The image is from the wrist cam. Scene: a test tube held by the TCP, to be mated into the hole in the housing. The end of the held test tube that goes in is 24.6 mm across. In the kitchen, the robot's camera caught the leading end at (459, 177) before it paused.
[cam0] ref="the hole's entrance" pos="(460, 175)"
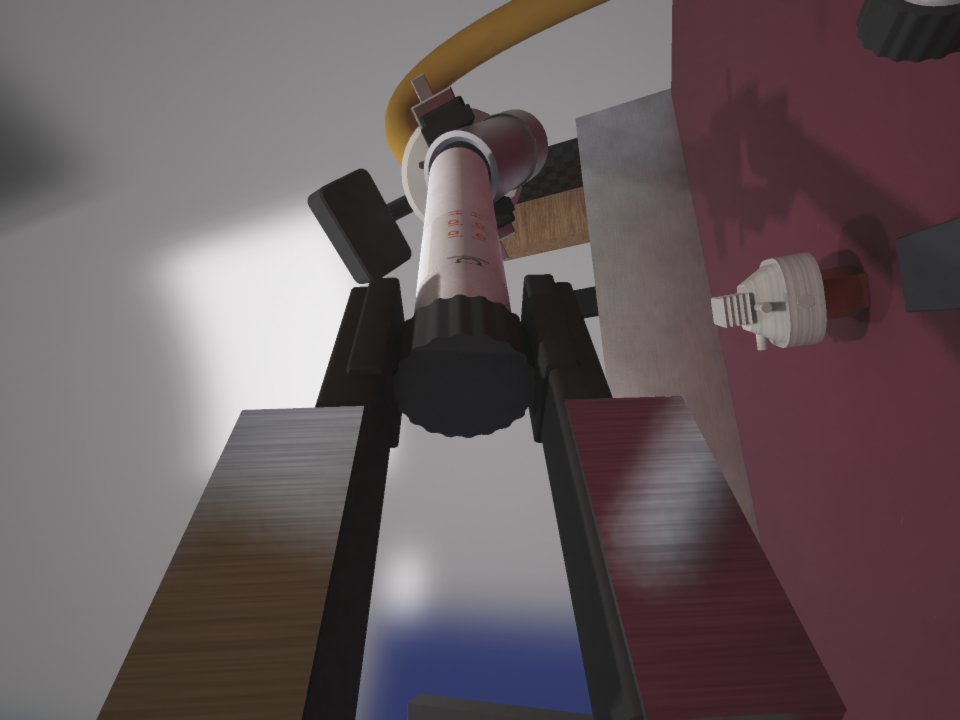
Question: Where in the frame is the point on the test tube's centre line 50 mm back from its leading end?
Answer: (460, 230)

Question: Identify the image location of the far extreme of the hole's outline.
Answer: (436, 188)

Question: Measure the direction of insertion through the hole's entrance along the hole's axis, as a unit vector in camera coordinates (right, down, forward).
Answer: [0.36, -0.52, 0.78]

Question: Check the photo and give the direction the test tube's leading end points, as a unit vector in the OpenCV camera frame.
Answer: [-0.04, -0.66, 0.75]

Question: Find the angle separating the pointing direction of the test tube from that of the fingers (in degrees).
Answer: 0°

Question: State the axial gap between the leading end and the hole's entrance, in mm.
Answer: 10.8 mm

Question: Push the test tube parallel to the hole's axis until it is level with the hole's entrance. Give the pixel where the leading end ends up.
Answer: (468, 172)

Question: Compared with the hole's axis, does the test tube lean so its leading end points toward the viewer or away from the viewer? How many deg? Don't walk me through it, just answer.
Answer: away, 18°

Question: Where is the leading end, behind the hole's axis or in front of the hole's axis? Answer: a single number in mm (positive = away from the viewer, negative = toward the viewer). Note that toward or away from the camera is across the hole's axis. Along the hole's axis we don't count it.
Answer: -4.4

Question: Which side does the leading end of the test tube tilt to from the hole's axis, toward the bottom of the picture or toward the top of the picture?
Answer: up

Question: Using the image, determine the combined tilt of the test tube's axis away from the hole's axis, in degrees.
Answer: 25°
